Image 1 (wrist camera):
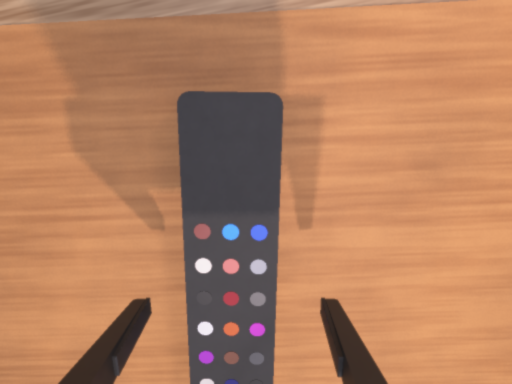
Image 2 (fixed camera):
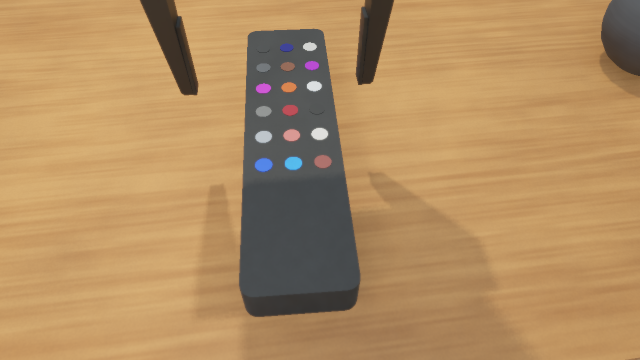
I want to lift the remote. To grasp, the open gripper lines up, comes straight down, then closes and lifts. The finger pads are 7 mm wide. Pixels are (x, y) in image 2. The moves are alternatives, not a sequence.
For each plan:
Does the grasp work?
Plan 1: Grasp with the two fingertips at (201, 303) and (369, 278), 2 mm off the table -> Yes
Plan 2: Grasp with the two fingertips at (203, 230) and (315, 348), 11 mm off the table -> No
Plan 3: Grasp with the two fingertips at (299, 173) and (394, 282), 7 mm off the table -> No
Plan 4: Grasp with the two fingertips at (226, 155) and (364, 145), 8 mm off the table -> Yes
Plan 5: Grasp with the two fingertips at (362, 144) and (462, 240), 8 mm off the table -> No
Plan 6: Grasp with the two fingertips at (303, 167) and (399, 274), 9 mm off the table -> No
